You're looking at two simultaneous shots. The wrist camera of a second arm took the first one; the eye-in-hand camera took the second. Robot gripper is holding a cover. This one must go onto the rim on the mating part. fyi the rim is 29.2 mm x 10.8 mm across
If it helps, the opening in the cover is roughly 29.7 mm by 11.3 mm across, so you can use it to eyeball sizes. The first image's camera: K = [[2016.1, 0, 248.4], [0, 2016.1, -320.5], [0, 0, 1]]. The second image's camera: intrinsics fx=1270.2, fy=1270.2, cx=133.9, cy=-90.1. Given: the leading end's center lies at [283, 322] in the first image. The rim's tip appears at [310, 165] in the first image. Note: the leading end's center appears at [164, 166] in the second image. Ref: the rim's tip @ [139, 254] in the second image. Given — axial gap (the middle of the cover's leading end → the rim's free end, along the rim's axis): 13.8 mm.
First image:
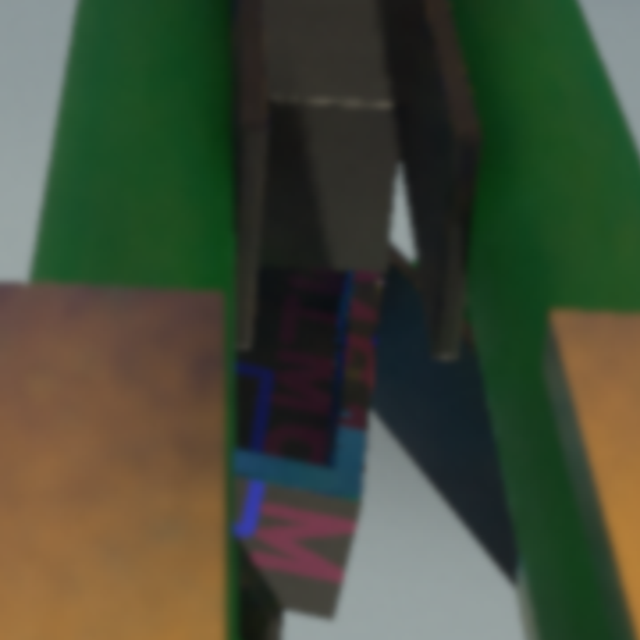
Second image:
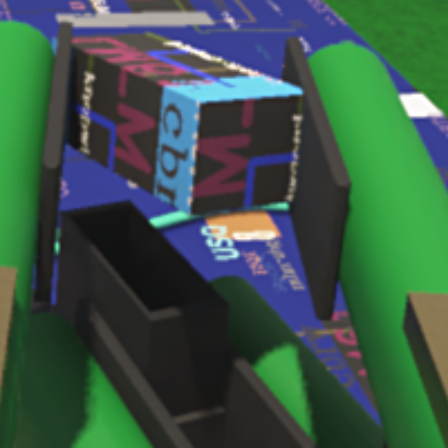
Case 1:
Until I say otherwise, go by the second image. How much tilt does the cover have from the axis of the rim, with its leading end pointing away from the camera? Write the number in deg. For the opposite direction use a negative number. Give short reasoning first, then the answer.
Leading end at [164, 166]
10 mm back along its center line: [171, 89]
If it were straight, that would be at [169, 93]
The difference has a component of 4.5 px farther from the camera
At about 3.01 px/mm, that's 4.5 / 3.01 = 1.5 mm
Its rear end leans asin(1.5 / 10) = 9° that way, so its leading end points closer to the camera
So: -9
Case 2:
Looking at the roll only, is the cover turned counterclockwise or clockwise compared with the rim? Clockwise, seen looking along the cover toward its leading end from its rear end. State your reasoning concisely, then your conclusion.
Across its leading end, its midline runs from [110, 172] to [215, 160]
Matched to the rim, that would run from [107, 169] to [219, 162]
So it's rolled about 6° counterclockwise
So: Counterclockwise
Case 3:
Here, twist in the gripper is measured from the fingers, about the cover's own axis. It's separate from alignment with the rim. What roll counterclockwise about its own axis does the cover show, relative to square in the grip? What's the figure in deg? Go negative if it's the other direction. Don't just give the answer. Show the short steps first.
Across its leading end, its midline runs from [110, 172] to [215, 160]
Square in the fingers, that would run from [101, 161] to [227, 170]
So it's rolled about 31° counterclockwise
So: 31
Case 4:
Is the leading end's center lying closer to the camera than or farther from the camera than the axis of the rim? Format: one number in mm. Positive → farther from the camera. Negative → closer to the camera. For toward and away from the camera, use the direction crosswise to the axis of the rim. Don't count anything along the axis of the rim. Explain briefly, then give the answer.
The second image: leading end at [164, 166], rim at [139, 254]
The first image: leading end at [283, 322], rim at [310, 165]
Let g be the gap along the axis, d the offset away from the second image's camera, and s the offset to the right in the second image
s ≈ 2.4 mm
In the second image it looks 11.2 mm out along the axis: 0.87 g + 0.49 d = 11.2
In the first image it looks 13.1 mm out along the axis: 0.85 g - 0.44 d + 0.28 s = 13.1
Solving: g = 13.8 mm, d = -1.6 mm
So: -1.6
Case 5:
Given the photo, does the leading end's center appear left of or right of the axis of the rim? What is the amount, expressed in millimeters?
2.4 mm right
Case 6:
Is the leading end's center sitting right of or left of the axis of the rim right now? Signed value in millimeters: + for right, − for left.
2.4
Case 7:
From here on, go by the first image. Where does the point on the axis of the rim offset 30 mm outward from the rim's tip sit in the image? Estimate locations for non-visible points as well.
[284, 460]
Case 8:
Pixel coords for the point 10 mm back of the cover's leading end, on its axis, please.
[265, 409]
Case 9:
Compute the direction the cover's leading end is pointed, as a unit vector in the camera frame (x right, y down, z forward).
[0.15, -0.89, -0.43]
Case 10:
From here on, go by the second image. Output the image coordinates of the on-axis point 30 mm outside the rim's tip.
[153, 40]
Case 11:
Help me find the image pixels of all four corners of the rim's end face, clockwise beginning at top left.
[60, 211], [129, 199], [229, 304], [151, 321]
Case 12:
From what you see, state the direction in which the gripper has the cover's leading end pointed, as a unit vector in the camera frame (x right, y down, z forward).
[-0.08, 0.99, 0.10]
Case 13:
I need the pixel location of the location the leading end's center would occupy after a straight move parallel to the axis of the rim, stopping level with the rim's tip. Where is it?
[157, 262]
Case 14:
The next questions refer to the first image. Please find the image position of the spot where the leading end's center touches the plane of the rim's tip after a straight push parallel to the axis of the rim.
[295, 181]
